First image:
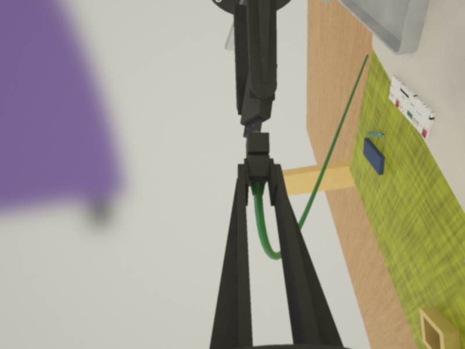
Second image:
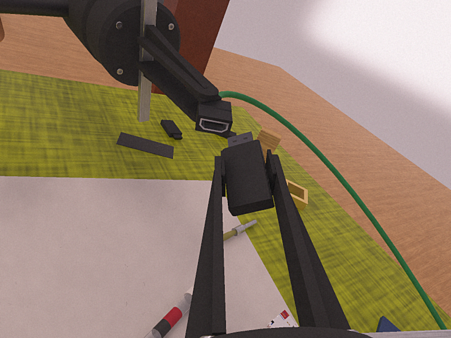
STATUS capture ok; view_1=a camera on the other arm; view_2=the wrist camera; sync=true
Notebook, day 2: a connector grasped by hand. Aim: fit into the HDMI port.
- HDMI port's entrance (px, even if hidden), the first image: [256, 139]
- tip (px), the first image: [252, 134]
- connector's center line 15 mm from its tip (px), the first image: [255, 112]
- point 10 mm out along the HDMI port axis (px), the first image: [256, 121]
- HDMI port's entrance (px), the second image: [213, 125]
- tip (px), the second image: [240, 136]
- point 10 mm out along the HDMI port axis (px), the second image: [213, 136]
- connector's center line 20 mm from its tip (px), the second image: [244, 164]
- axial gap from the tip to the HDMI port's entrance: 8 mm
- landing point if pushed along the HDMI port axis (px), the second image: [239, 129]
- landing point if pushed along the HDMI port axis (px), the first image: [252, 147]
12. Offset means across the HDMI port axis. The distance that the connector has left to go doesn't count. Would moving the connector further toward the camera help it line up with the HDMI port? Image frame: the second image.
Yes
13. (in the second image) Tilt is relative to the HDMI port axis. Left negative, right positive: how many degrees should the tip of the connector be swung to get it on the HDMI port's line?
2.4°
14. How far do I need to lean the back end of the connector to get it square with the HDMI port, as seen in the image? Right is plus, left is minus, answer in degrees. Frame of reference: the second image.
-2.4°
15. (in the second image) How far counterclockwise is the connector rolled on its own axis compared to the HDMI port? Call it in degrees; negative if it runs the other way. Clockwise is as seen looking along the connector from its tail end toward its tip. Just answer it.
31.6
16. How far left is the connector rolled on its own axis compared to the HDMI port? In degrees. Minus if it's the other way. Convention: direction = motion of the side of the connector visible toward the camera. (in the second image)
31.6
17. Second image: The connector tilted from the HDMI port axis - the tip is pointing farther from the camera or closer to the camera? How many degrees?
10.1° closer
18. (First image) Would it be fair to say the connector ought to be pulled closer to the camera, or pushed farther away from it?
pulled
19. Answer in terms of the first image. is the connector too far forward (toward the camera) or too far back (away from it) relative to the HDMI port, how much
too far back, 15 mm
